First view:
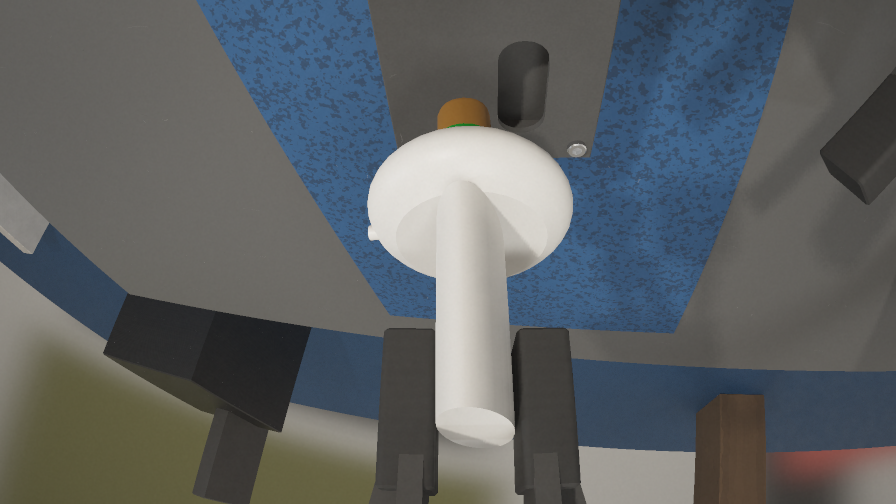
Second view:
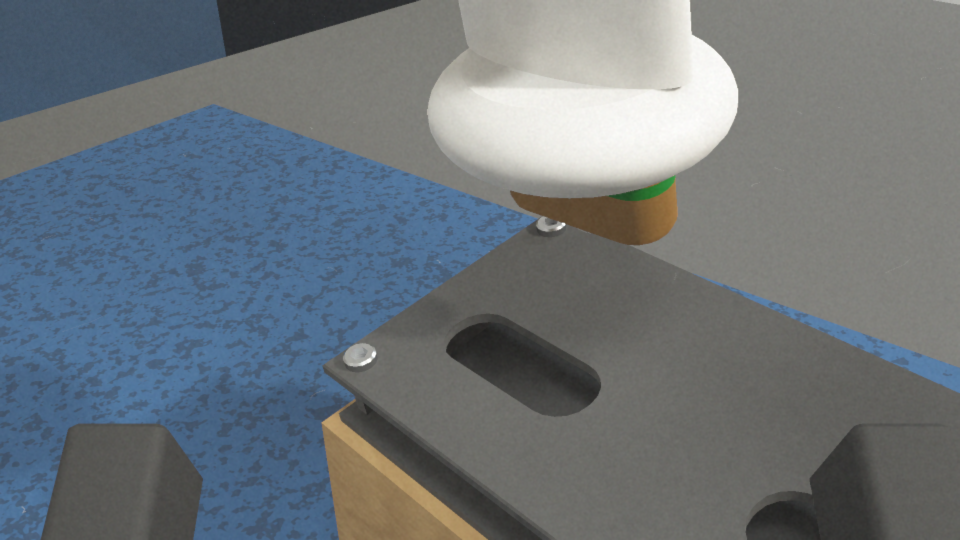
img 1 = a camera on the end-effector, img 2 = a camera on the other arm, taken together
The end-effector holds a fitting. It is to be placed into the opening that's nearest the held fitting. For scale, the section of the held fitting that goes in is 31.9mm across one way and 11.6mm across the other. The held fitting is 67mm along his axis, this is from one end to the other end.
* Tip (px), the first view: [468, 144]
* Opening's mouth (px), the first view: [522, 90]
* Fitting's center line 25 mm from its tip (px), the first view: [471, 231]
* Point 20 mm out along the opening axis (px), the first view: [528, 139]
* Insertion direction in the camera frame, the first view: [0.00, -0.85, 0.53]
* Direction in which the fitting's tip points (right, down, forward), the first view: [-0.02, -0.86, 0.51]
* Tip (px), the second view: [590, 209]
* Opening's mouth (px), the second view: [519, 361]
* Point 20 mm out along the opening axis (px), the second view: [504, 275]
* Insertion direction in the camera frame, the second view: [0.15, 0.79, 0.60]
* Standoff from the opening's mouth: 27.5 mm
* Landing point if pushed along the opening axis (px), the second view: [602, 331]
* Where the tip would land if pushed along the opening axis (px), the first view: [467, 73]
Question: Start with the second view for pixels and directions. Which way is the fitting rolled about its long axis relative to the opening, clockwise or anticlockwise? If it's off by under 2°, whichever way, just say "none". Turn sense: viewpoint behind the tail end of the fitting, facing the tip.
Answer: Anticlockwise
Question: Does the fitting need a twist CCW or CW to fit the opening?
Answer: It needs a 4° twist CW.
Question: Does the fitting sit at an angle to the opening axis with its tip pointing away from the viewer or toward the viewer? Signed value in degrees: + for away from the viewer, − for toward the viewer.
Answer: -1
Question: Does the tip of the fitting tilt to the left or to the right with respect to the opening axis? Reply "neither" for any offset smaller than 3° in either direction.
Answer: neither
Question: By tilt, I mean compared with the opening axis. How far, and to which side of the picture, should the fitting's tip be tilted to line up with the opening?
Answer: 2° to the left
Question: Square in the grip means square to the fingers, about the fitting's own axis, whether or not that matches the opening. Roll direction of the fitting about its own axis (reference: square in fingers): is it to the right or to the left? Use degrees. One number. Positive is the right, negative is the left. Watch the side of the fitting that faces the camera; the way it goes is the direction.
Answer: 7
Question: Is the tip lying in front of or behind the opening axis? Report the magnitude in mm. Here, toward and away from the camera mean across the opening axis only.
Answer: 5.3 mm behind
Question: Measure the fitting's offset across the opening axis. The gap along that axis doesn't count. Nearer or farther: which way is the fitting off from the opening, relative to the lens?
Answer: Farther
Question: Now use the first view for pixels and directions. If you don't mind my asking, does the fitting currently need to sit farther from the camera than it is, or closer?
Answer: farther
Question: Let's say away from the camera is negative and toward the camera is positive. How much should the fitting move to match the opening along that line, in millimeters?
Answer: -7.5 mm
